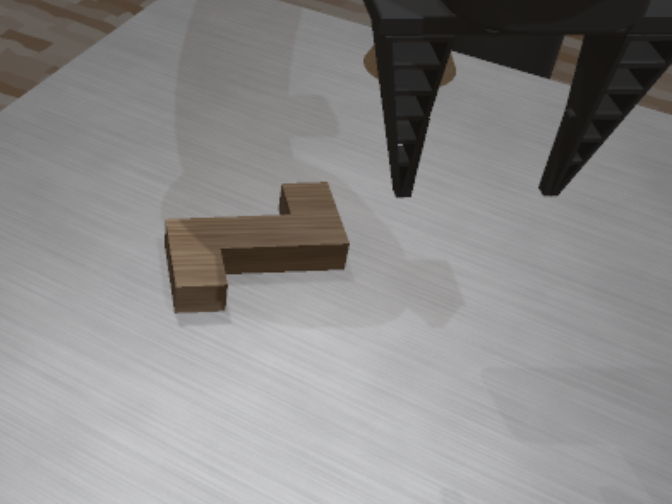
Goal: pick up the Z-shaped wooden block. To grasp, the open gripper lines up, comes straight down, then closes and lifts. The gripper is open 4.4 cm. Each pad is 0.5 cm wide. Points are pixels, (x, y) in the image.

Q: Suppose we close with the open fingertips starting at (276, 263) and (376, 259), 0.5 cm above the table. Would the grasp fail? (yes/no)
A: yes
